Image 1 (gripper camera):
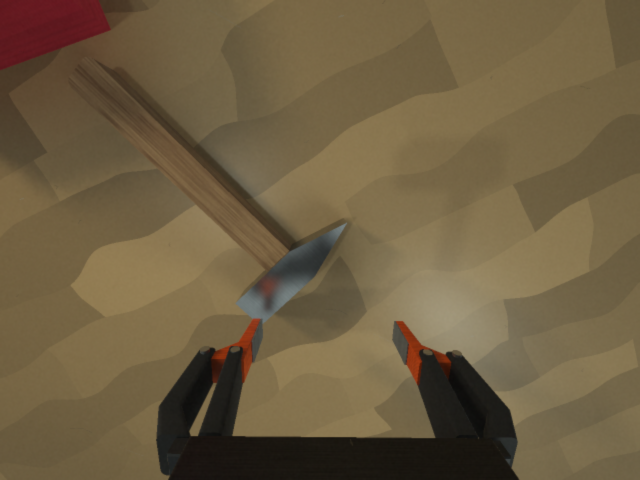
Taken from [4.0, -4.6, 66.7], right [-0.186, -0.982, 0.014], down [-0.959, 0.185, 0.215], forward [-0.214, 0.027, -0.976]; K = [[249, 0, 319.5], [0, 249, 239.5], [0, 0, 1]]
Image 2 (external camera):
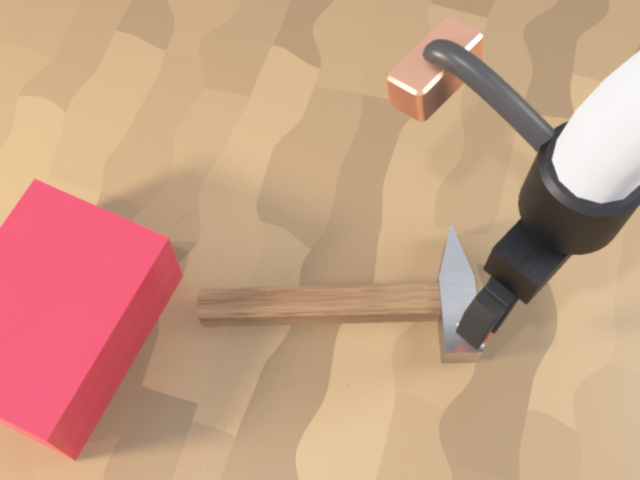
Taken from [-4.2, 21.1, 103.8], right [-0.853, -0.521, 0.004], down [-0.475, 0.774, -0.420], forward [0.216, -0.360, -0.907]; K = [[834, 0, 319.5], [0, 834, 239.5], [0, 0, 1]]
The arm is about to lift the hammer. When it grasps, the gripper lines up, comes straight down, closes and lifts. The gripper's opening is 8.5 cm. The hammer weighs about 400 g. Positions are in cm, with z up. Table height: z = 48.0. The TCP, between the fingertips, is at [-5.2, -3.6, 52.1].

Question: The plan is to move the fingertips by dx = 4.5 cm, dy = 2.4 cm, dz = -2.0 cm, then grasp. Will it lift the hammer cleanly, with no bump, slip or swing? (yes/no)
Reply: yes

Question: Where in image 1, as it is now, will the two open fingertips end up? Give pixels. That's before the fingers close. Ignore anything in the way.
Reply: [220, 260] and [343, 263]

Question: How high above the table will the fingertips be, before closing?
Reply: 2.1 cm
